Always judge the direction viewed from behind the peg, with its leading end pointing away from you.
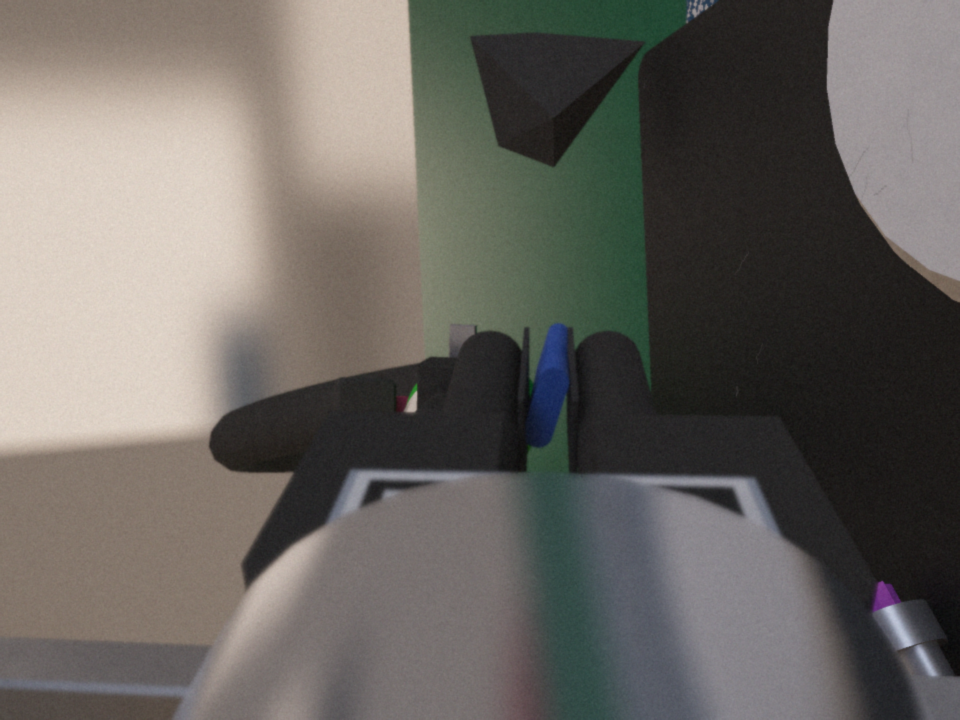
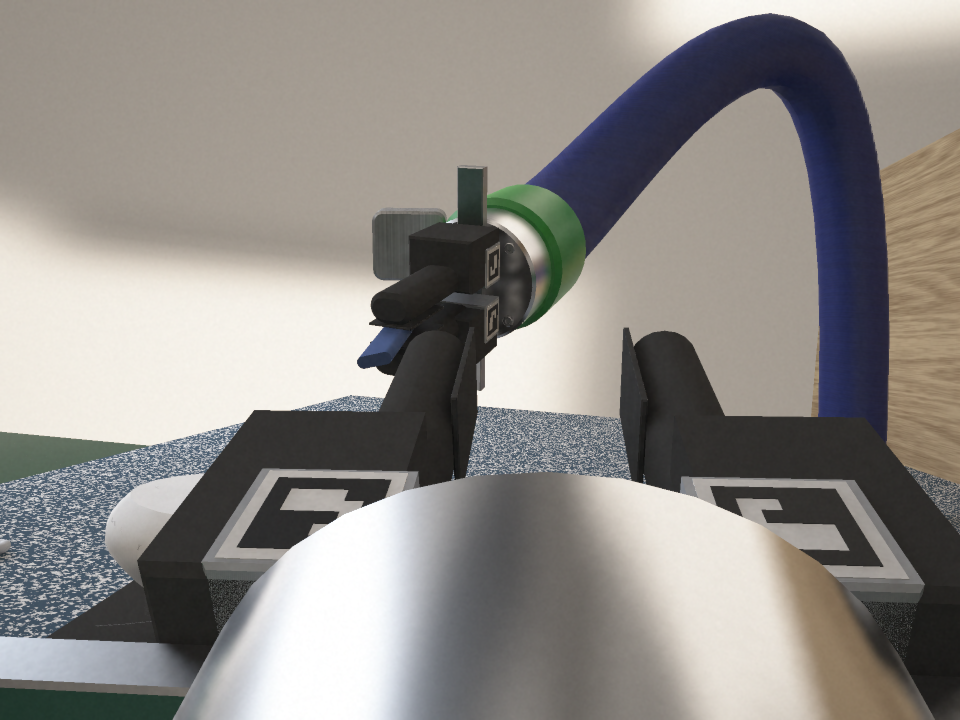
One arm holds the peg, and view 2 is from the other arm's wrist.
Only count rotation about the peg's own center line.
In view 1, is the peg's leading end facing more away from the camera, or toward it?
away

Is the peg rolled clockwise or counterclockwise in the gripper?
clockwise

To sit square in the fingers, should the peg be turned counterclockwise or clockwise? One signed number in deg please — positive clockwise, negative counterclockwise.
-16.5
